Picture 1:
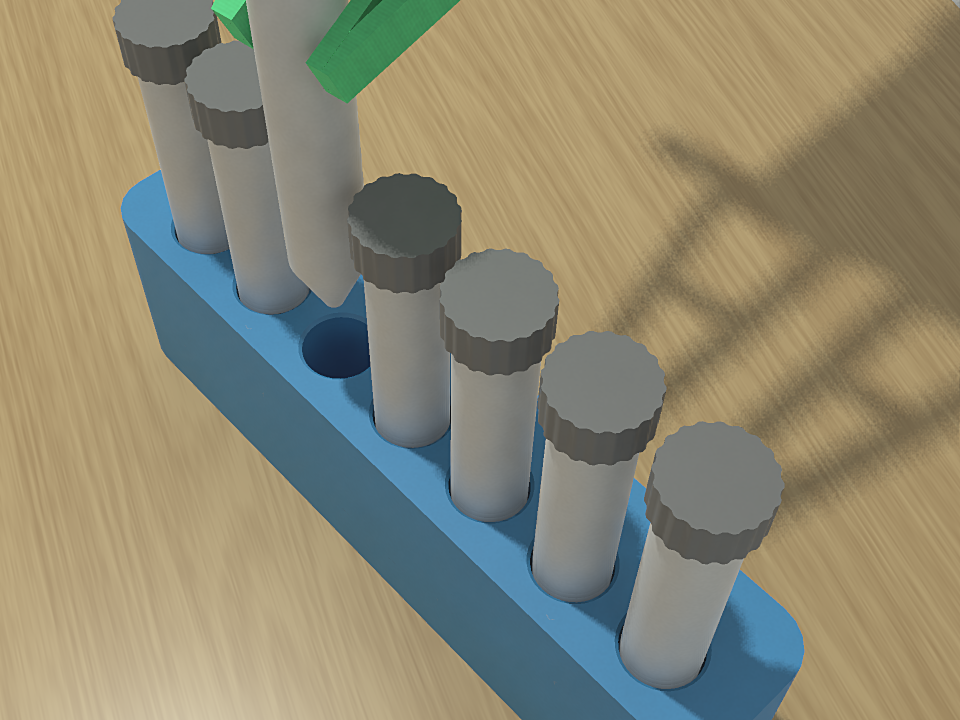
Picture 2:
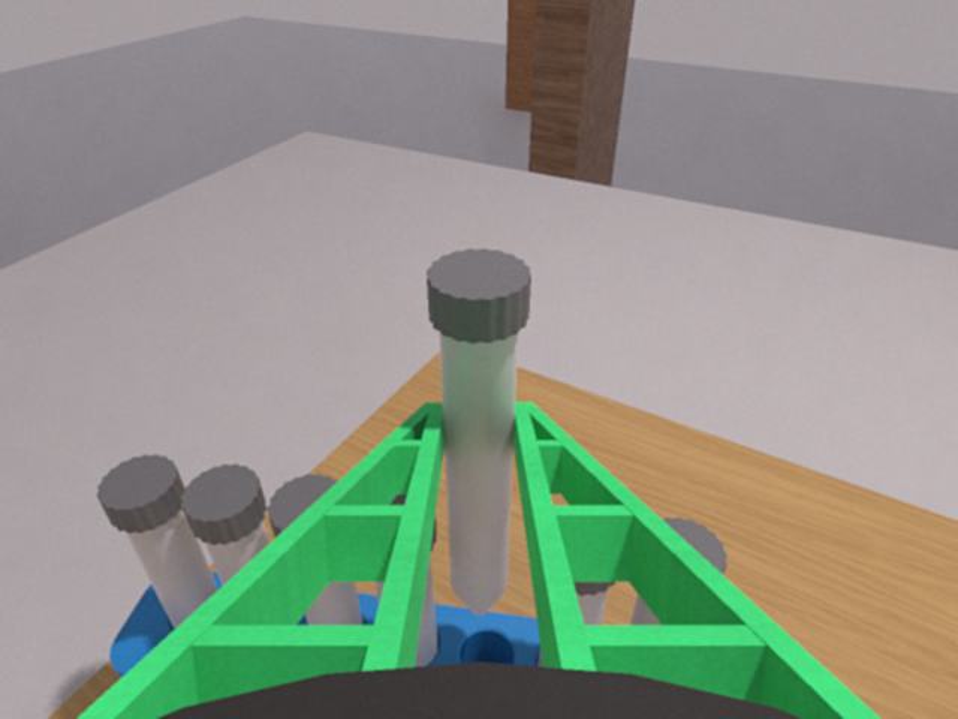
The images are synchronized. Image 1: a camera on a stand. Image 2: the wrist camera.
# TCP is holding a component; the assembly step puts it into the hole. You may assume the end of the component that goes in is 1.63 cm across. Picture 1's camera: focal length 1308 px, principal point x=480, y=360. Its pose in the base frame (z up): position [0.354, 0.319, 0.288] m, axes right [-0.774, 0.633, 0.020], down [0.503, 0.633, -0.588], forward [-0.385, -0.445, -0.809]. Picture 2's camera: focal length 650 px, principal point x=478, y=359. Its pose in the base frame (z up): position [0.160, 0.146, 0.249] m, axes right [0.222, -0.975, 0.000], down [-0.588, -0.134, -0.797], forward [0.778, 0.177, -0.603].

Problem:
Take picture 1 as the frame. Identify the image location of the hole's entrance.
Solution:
x=340, y=345
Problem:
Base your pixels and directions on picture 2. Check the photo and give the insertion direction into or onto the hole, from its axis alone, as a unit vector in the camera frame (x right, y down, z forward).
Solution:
[0.00, 0.80, 0.60]
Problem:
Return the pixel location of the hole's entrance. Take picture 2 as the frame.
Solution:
x=487, y=654
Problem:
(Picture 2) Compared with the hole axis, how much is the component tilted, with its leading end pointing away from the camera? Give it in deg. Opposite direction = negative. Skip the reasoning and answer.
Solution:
-1
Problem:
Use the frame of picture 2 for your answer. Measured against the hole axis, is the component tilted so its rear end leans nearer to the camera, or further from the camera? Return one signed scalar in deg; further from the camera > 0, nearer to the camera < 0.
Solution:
1
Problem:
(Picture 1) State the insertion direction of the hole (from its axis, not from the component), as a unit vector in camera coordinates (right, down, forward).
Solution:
[-0.02, 0.59, 0.81]
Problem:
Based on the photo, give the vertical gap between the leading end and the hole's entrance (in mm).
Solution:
21 mm
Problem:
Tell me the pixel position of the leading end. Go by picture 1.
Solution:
x=334, y=299
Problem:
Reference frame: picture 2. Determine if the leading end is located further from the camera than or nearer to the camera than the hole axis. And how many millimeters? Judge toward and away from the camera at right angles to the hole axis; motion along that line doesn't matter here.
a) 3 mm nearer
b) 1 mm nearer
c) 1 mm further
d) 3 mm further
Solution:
d
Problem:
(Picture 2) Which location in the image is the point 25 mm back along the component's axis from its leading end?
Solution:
x=479, y=557
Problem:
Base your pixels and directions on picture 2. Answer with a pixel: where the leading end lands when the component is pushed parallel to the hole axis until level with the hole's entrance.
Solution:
x=479, y=646
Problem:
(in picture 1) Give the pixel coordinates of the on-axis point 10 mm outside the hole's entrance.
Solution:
x=337, y=317
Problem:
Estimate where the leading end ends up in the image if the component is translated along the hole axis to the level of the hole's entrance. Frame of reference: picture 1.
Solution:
x=340, y=358
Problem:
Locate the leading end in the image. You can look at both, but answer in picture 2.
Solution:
x=479, y=609
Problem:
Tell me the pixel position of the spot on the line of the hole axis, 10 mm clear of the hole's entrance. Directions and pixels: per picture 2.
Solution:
x=487, y=637
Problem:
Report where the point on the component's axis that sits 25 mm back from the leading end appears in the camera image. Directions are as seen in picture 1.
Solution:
x=324, y=219
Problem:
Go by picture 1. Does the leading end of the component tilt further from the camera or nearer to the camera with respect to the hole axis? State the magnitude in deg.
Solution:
0°
